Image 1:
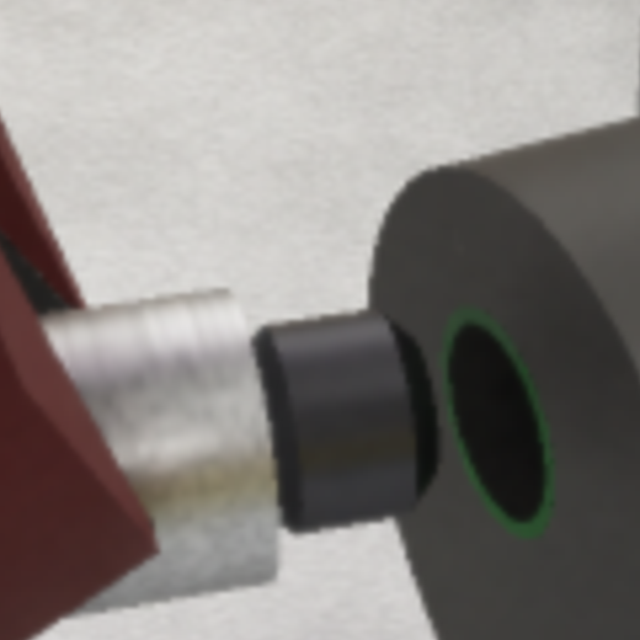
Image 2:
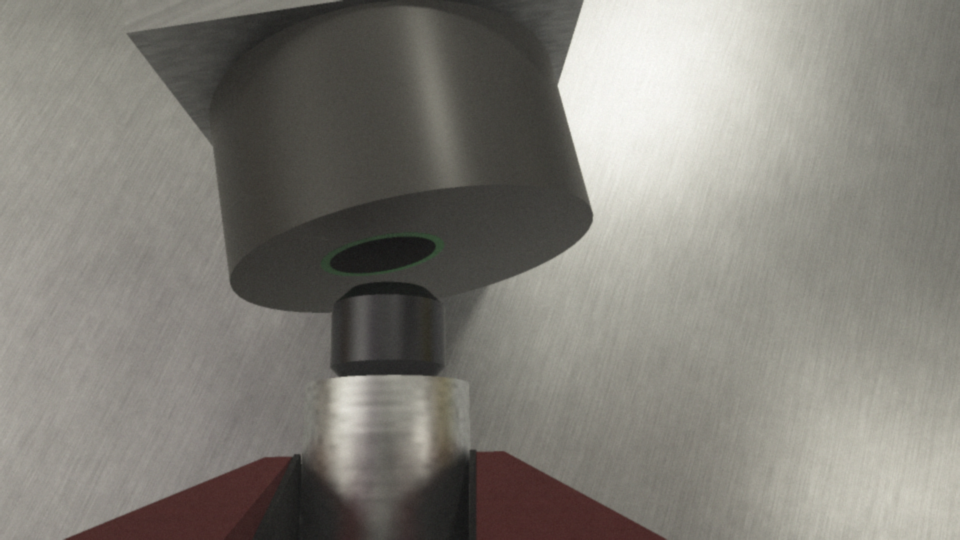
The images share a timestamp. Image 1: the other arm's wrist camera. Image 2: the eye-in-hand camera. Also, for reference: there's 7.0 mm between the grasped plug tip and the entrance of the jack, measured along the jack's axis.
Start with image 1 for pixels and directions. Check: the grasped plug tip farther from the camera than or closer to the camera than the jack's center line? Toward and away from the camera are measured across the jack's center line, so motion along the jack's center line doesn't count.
closer
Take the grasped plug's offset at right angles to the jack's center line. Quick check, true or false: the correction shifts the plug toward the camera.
False
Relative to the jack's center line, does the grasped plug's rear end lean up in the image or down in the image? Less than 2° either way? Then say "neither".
up
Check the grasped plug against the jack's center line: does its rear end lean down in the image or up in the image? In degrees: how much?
up, 7.6°
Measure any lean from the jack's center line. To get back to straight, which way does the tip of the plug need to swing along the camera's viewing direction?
Away from the camera
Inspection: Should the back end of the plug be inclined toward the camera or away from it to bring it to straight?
The back end should be inclined 7.7° toward the camera.
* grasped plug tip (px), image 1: (419,408)
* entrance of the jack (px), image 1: (496,423)
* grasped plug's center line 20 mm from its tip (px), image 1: (171,447)
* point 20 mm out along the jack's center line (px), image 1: (270,492)
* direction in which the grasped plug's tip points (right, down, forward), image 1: [0.95, -0.16, 0.27]
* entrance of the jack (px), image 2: (383,255)
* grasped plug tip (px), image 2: (389,291)
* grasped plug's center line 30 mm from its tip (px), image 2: (387,501)
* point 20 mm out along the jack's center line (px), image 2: (406,379)
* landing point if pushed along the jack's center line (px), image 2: (381,248)
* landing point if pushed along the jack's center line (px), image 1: (497,384)
